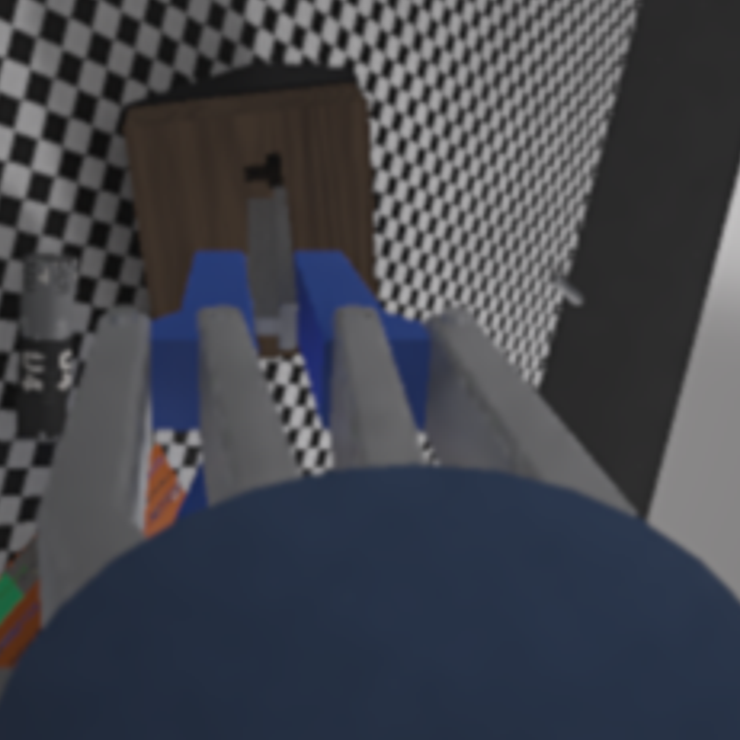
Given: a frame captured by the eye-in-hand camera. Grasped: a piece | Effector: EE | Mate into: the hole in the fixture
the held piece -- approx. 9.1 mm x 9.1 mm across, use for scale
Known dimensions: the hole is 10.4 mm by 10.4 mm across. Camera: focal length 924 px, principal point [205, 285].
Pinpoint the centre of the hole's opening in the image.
[263, 172]

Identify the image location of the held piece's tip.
[266, 205]

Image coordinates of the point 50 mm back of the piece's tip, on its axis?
[269, 287]

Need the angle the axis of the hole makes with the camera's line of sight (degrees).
17°

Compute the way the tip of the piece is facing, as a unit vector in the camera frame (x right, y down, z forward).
[0.05, -0.41, 0.91]

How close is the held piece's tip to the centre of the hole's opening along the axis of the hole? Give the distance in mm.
Can't tell exactly at this size: probably 19 to 46 mm. A closer look would help.

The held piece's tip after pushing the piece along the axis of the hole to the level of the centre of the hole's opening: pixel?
[259, 175]

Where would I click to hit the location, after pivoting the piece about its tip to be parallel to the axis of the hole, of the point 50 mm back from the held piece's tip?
[285, 285]

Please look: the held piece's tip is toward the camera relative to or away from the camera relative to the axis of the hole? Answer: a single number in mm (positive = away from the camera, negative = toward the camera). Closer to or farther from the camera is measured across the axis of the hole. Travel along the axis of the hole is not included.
0.5

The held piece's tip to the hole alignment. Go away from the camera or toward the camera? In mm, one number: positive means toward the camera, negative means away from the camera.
0.5

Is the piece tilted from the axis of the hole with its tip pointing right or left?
right

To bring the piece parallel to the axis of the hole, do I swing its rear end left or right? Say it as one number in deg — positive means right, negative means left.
3

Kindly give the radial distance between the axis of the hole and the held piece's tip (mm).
1.2 mm
